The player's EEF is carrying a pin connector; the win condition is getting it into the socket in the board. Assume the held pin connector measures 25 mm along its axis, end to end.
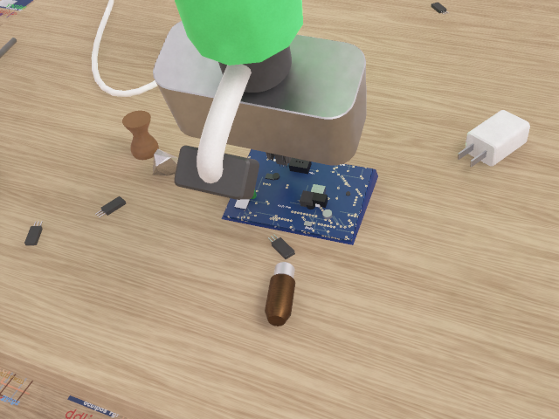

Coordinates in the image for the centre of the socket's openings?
(299, 161)
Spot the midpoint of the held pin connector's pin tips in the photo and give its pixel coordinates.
(283, 166)
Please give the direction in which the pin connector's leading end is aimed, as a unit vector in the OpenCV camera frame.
[0.12, 0.40, 0.91]
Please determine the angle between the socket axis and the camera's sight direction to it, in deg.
38°
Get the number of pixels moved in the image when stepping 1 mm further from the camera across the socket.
1.0
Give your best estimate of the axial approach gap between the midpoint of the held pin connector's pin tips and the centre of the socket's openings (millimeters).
2 mm
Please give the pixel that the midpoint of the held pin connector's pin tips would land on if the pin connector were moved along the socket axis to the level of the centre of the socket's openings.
(283, 168)
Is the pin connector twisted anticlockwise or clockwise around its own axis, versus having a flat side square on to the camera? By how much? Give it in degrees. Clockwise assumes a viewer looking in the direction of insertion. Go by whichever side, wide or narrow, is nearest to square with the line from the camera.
Can't tell exactly from this view: probably between 38° clockwise and 2° anticlockwise. A closer look or another angle would help.
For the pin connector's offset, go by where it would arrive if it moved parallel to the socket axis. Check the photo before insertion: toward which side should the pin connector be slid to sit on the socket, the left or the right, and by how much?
The right, 13 mm
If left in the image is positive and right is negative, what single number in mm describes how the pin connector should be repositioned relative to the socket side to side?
-13 mm
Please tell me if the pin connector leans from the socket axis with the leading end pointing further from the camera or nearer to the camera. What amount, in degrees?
further, 10°
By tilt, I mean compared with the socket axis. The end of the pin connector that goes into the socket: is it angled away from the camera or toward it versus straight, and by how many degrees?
Away from the camera, 10°
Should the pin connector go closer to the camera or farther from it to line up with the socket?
Farther
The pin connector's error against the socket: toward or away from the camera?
Toward
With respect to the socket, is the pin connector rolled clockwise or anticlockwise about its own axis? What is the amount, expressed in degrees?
Can't tell exactly from this view: somewhere between 7° clockwise and 33° anticlockwise. I'd look again from closer, or from another side.
